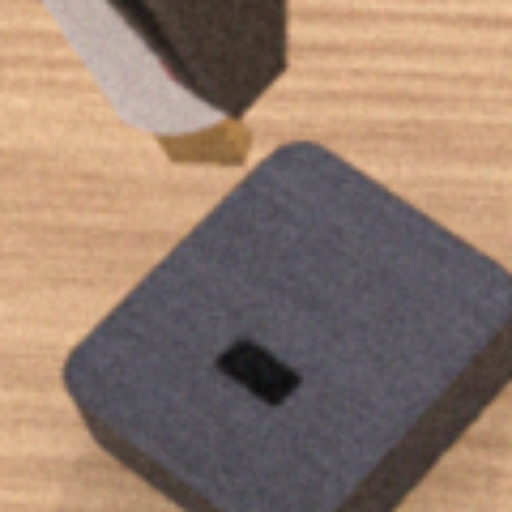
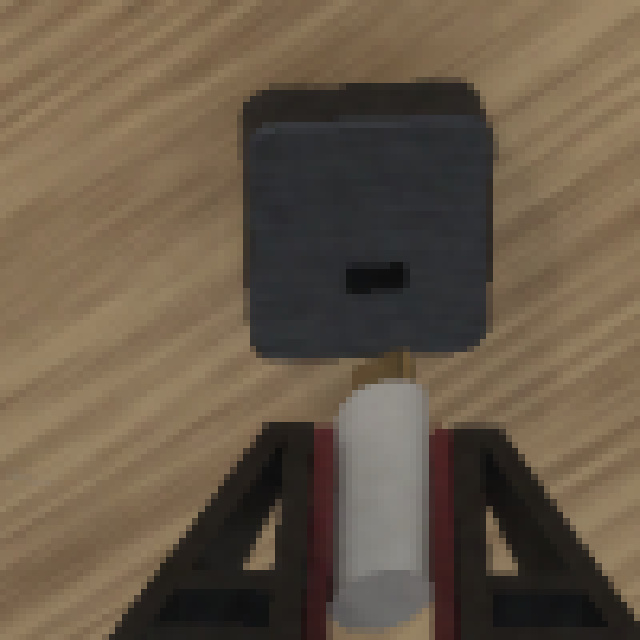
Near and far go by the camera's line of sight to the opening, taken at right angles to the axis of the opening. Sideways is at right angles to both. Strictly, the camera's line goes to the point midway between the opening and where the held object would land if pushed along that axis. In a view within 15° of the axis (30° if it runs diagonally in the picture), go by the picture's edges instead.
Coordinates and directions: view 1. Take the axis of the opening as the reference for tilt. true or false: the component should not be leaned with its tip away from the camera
false

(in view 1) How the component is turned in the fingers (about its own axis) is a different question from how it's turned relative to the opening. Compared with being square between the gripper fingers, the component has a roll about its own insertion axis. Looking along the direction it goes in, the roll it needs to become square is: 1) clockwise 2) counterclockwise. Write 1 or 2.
1

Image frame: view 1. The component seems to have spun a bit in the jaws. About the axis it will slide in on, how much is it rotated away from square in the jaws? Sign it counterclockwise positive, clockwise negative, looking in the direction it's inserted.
29°

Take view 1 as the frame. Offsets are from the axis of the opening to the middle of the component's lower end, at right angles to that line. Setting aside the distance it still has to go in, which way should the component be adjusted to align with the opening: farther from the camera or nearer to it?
Nearer

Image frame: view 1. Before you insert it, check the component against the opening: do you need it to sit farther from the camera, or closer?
Closer

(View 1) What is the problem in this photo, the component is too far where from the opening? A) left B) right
B

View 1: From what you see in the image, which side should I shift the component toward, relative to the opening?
The left

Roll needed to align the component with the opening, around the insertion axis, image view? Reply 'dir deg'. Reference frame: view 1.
cw 29

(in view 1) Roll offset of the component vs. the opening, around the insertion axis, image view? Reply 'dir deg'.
ccw 29

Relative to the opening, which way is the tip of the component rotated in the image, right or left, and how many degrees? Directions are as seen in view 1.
Right, 7 degrees

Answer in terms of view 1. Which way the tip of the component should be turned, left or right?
It should be turned to the left.
